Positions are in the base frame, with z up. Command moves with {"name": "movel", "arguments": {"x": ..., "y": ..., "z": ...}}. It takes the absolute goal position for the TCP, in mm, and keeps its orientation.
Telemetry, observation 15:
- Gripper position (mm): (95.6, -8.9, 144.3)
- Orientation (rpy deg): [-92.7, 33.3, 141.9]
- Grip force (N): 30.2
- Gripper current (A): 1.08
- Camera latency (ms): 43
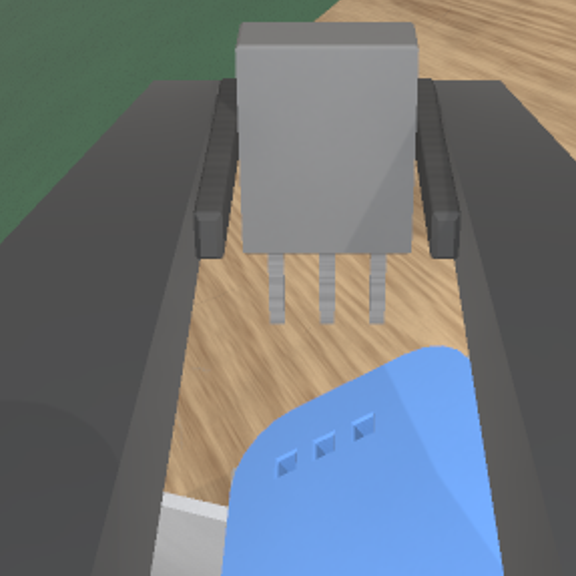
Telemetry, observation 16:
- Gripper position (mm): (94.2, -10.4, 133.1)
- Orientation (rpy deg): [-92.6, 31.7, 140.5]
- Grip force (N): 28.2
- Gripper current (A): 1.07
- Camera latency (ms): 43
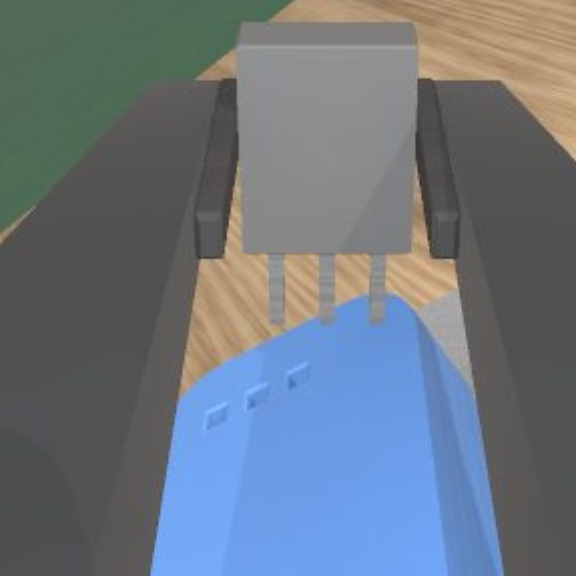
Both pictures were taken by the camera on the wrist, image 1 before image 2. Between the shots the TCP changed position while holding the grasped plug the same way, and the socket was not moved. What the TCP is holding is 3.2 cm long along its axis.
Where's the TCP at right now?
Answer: (94.2, -10.4, 133.1)
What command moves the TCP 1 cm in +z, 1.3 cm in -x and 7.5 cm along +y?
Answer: {"name": "movel", "arguments": {"x": 81.2, "y": 64.6, "z": 143.1}}
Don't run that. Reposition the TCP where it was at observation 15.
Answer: {"name": "movel", "arguments": {"x": 95.6, "y": -8.9, "z": 144.3}}
